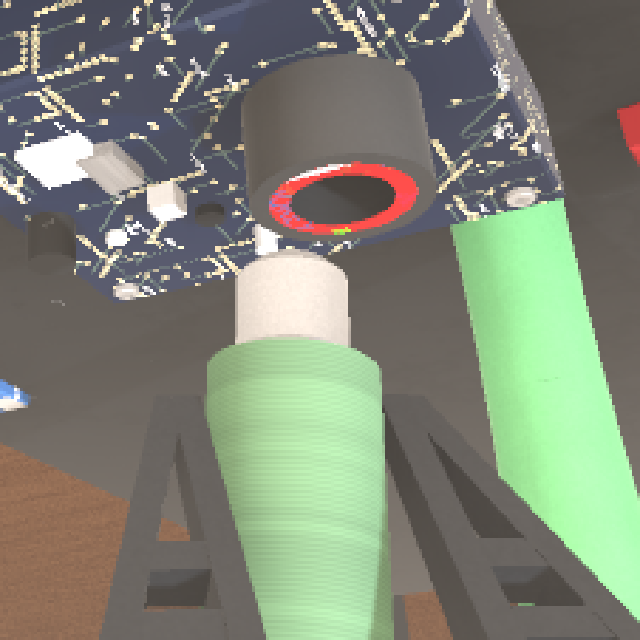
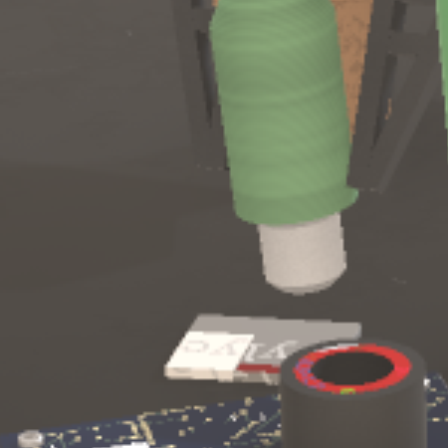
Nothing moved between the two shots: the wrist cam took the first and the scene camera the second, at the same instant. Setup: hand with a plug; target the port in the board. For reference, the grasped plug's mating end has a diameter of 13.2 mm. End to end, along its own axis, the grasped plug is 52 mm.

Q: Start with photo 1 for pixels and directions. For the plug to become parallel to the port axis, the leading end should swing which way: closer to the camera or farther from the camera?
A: closer
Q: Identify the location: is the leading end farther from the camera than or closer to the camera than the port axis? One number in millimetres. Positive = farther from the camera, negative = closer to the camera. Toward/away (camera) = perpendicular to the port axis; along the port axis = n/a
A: -7.0
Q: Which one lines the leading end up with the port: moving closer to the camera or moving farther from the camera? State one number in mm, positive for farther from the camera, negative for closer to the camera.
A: 7.0
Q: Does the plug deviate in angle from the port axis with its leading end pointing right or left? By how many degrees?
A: 5 deg right
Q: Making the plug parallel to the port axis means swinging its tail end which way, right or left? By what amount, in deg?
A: 5 deg right
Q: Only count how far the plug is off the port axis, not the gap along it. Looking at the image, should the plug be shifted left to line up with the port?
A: No
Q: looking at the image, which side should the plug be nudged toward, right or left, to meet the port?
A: right
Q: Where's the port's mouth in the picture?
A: (342, 200)
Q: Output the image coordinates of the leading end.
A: (291, 267)
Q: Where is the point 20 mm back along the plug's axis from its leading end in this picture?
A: (292, 422)
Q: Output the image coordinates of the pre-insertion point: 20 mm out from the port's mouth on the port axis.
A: (363, 342)
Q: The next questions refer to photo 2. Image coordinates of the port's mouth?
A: (352, 368)
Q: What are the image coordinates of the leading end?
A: (307, 282)
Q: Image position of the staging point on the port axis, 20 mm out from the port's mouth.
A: (349, 254)
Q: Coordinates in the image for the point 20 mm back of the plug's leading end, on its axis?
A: (291, 166)
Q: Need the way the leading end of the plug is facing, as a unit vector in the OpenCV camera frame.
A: [0.18, 0.87, 0.47]
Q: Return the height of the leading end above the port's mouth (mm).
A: 12.3
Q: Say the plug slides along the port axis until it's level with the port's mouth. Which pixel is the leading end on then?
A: (309, 351)
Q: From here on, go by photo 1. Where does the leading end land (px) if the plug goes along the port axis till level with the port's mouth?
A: (281, 180)
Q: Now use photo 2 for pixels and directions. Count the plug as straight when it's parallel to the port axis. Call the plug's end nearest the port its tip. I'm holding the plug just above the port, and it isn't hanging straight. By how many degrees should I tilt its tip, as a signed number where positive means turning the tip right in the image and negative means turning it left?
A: -5°
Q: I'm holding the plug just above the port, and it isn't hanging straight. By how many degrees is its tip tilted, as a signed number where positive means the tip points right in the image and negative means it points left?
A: 5°
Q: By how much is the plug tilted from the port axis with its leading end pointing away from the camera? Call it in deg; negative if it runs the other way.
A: -2
